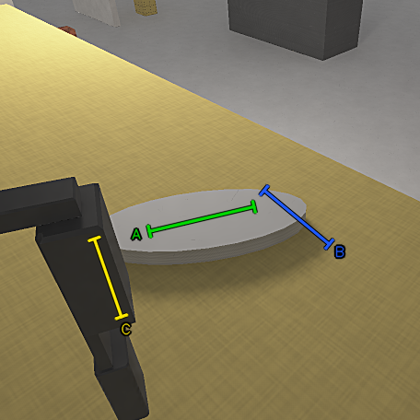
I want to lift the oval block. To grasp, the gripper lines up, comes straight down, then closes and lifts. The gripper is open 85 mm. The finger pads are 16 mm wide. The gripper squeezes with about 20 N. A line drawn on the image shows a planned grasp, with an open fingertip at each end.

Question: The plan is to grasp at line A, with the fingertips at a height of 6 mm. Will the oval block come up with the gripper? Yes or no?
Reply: No
